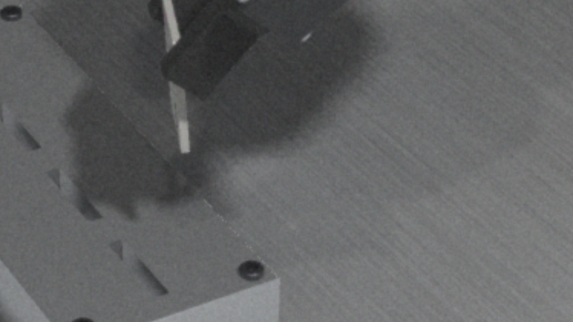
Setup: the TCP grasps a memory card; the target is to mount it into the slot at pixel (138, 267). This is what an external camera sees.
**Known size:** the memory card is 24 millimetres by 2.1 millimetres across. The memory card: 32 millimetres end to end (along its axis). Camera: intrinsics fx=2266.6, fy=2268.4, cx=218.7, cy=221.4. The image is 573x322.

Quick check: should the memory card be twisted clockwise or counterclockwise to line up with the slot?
counterclockwise

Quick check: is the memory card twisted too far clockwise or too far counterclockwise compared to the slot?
clockwise

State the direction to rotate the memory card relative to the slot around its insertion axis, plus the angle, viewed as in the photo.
counterclockwise, 23°

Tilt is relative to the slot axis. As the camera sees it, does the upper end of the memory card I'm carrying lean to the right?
No

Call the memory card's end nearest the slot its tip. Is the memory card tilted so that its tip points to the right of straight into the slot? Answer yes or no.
yes

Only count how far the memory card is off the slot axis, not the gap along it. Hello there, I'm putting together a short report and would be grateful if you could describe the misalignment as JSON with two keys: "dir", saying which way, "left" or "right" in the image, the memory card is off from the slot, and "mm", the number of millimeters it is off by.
{"dir": "right", "mm": 10.9}

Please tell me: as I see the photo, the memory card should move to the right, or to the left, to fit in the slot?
To the left

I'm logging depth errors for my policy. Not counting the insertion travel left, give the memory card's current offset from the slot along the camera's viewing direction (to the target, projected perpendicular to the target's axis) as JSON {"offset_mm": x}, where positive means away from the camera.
{"offset_mm": 11.9}

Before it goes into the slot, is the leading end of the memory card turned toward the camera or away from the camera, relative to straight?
toward

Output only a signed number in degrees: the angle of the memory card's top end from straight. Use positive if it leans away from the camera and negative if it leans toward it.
3

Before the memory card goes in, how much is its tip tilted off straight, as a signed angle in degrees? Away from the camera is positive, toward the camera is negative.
-3°
